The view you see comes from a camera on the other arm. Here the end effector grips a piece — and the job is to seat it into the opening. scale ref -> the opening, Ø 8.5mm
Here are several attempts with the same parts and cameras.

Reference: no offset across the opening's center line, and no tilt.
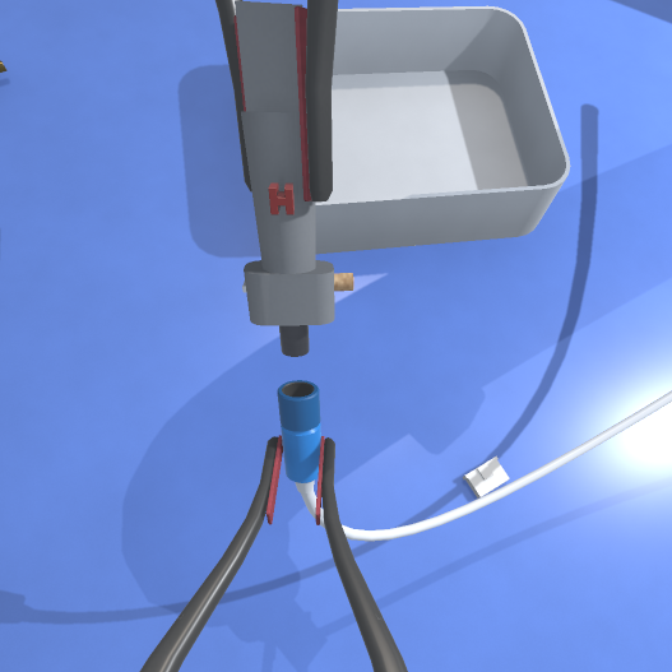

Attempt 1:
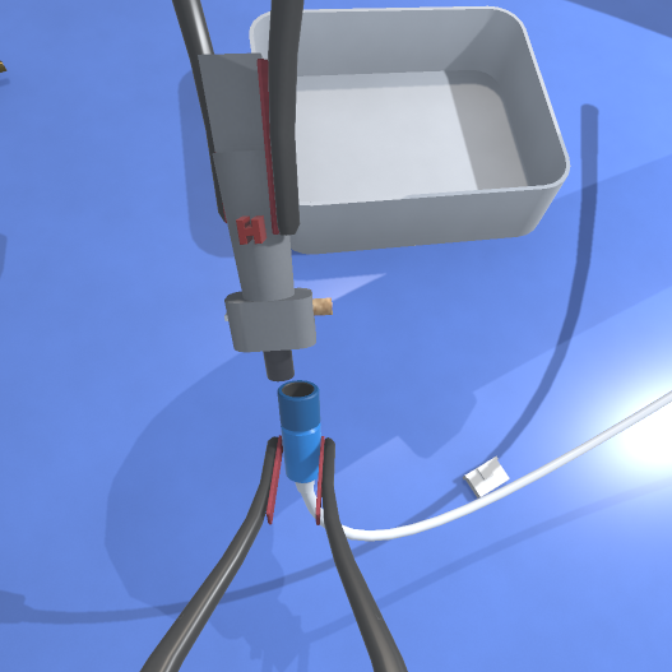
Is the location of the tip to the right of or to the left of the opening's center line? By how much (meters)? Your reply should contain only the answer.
Left, 0.0044 m

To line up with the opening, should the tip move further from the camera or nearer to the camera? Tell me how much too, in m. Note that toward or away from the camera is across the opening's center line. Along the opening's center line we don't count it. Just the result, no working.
Further, 0.0011 m

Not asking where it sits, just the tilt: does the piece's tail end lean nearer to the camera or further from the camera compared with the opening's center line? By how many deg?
Further, 5°
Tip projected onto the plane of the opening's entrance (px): (282, 392)
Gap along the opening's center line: 0.0049 m

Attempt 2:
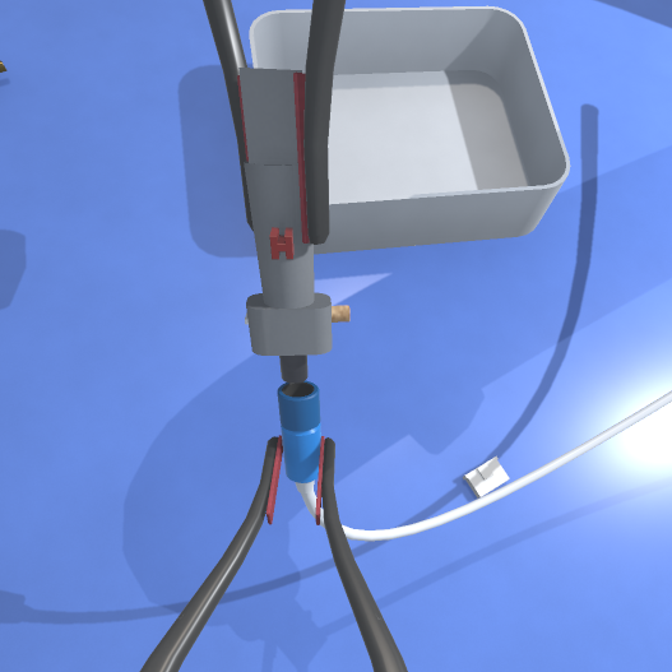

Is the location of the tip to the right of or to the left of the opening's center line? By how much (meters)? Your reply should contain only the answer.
Left, 0.0007 m

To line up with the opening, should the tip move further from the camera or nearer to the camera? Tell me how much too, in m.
Nearer, 0.0015 m

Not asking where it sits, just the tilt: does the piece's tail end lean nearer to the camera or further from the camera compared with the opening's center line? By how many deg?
0°
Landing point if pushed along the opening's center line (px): (295, 386)
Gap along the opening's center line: 0.0030 m

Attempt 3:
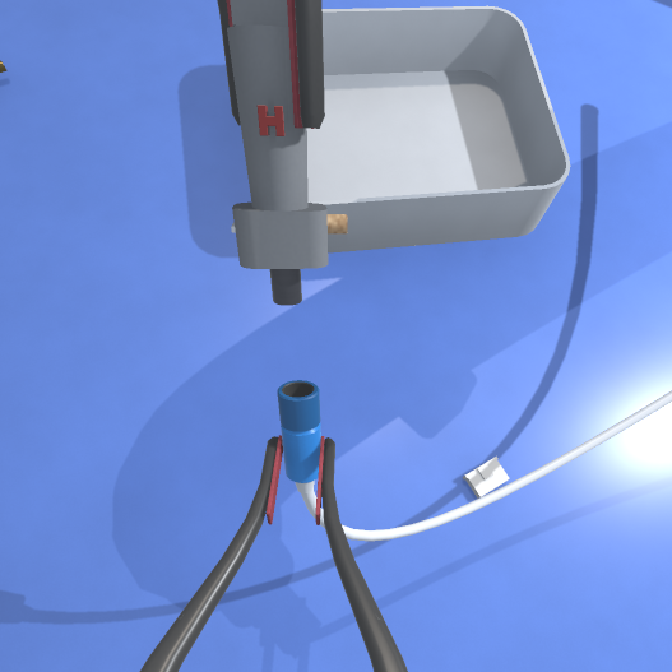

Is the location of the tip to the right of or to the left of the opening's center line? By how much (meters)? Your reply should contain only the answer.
Left, 0.0010 m

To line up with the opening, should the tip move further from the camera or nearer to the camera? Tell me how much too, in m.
Nearer, 0.0037 m

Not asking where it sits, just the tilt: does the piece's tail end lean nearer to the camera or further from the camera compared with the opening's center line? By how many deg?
0°
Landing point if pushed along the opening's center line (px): (294, 383)
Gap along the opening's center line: 0.0237 m

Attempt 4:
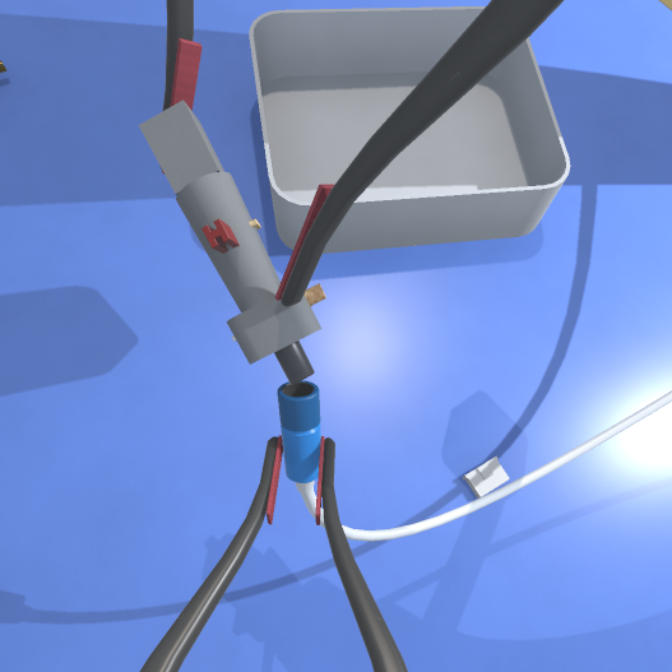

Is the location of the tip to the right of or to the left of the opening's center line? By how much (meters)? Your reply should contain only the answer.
Right, 0.0015 m

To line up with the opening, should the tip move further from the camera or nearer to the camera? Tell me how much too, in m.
Further, 0.0019 m

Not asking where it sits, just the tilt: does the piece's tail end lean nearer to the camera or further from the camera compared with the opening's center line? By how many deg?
Further, 22°
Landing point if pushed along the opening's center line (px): (303, 392)
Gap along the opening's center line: 0.0042 m
